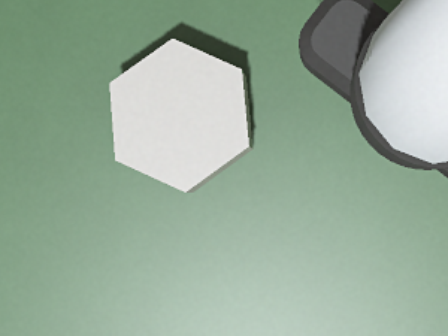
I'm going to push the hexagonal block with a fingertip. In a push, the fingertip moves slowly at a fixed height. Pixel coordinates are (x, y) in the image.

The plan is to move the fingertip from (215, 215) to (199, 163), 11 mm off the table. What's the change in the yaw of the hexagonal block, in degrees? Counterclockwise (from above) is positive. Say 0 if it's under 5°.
0

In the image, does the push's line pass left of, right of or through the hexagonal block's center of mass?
Through it

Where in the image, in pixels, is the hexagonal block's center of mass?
(183, 117)

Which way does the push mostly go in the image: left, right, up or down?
up
